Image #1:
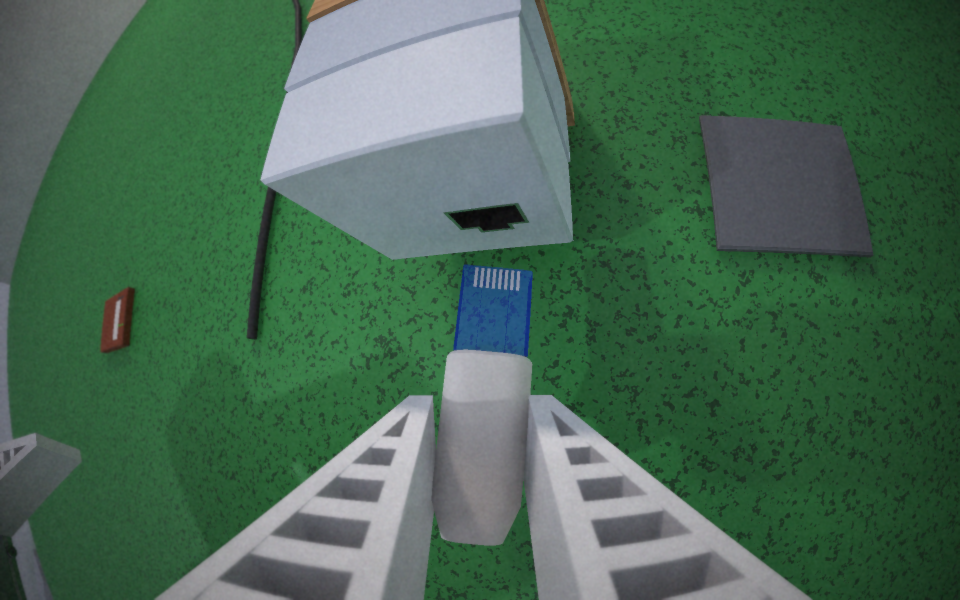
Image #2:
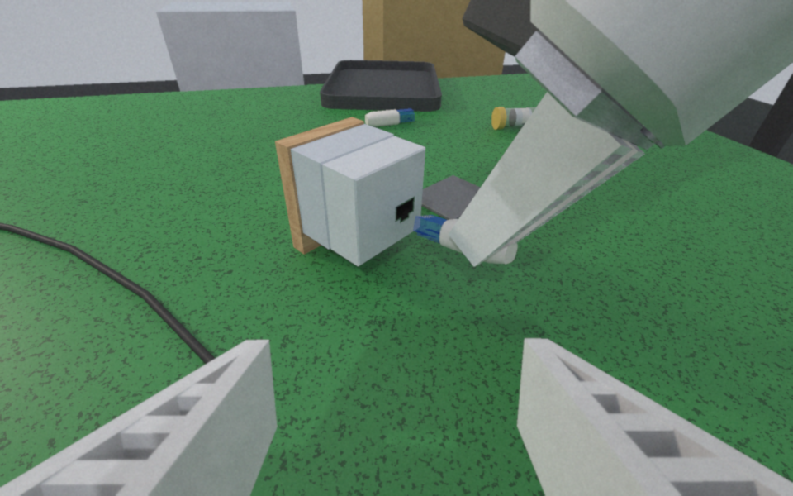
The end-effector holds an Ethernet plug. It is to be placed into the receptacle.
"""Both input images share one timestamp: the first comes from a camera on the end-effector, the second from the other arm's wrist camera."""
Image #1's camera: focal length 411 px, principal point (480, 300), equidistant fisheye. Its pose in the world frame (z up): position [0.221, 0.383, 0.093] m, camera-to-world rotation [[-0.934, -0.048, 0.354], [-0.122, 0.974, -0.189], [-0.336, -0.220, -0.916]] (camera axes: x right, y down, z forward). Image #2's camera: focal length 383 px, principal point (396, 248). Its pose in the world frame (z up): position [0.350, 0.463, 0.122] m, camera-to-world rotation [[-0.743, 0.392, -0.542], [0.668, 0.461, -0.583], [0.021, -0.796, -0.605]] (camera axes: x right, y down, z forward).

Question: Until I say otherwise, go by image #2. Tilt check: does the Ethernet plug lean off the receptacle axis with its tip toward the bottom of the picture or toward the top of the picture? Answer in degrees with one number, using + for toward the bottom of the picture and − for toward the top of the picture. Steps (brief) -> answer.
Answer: Tip at (422, 222)
30 mm back along its center line: (479, 242)
If it were straight, that would be at (479, 250)
The difference has a component of 7.5 px toward the top of the picture
At about 2.48 px/mm, that's 7.5 / 2.48 = 3.0 mm
Its back end leans asin(3.0 / 30) = 6° that way, so its tip points toward the bottom of the picture
Answer: 6

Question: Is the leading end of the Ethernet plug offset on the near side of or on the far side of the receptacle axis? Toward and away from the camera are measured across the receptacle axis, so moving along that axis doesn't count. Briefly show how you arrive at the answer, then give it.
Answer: Image #2: tip at (422, 222), receptacle at (404, 209)
Image #1: tip at (497, 274), receptacle at (487, 217)
Let g be the gap along the axis, d the offset away from image #2's camera, and s the offset downward in image #2
s ≈ 2.1 mm
In image #2 it looks 9.6 mm out along the axis: 0.84 g + 0.55 d = 9.6
In image #1 it looks 2.0 mm across the axis (right is positive): 0.94 d - 0.34 s = 2.0
Solving: g = 9.5 mm, d = 2.9 mm
Answer: Far side

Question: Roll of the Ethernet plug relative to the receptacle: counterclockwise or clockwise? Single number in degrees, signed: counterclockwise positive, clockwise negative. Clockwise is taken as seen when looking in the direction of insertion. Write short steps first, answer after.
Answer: Across its tip, its midline runs from (420, 231) to (423, 213)
Matched to the receptacle, that would run from (422, 231) to (421, 213)
So it's rolled about 20° clockwise
Answer: -20

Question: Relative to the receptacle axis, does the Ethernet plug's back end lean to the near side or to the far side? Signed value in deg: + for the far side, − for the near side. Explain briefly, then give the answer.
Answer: If it were straight, the Ethernet plug would be seen about 60° from end-on
It's seen about 54° from end-on
Its back end leans 60 - 54 = 6° to the near side, so its tip points to the far side
Answer: -6
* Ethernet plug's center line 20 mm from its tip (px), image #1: (486, 389)
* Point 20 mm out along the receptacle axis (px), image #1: (484, 331)
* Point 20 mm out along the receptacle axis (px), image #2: (440, 226)
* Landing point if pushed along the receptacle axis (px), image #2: (405, 214)
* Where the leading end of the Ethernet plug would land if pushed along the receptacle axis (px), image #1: (497, 224)

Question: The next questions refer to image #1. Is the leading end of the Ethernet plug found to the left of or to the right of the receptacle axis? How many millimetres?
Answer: Right, 1.9 mm

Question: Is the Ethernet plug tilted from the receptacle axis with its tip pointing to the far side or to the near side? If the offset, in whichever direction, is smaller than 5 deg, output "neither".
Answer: Far side
